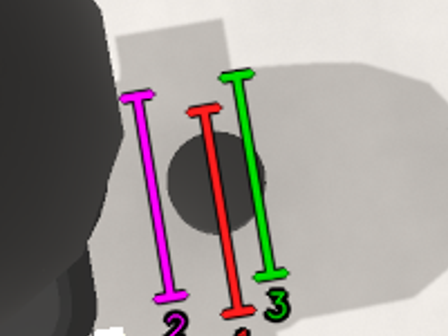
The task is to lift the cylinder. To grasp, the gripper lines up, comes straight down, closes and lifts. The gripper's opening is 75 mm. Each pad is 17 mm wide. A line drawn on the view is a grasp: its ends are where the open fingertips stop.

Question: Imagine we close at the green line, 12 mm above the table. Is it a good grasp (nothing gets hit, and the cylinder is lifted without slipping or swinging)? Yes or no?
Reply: Yes
